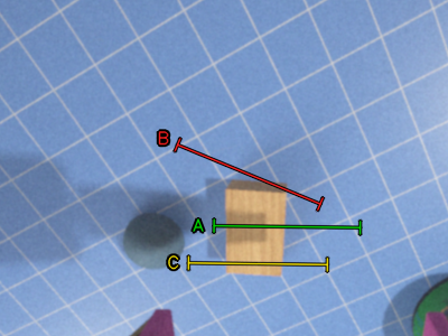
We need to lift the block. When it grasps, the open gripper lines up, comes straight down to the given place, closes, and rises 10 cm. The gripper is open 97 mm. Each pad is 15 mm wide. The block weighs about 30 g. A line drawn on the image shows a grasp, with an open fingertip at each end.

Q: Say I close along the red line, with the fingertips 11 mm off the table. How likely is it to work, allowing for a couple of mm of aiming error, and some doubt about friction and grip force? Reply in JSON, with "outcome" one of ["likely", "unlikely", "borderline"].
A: {"outcome": "unlikely"}
